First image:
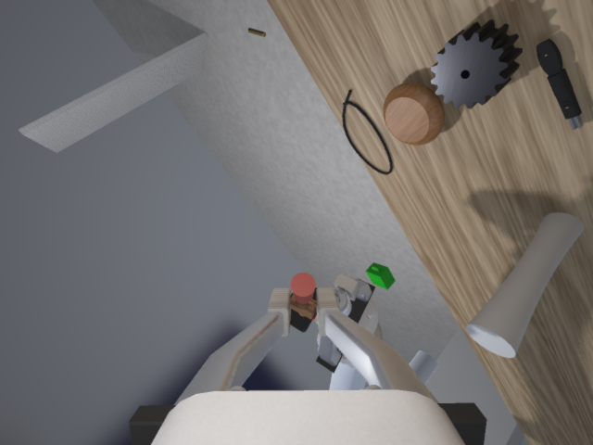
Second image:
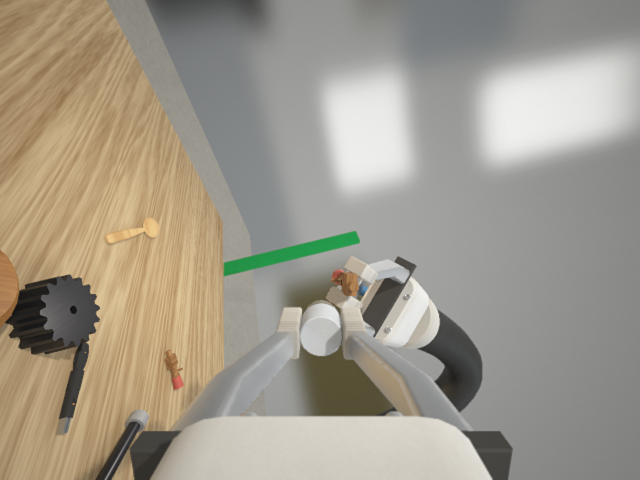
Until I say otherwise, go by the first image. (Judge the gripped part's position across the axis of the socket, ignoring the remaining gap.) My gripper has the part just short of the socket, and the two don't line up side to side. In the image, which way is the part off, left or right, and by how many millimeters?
Left, 16.9 mm
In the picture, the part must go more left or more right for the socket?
More right
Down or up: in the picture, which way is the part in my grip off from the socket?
down
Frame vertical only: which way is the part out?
Toward the bottom
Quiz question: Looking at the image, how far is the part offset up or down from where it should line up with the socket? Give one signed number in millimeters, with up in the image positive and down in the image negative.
-14.5 mm
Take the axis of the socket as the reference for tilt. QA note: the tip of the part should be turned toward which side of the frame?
Right
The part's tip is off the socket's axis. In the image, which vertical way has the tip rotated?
Down
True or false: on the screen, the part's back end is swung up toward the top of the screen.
True
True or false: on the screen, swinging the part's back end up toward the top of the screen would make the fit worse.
True
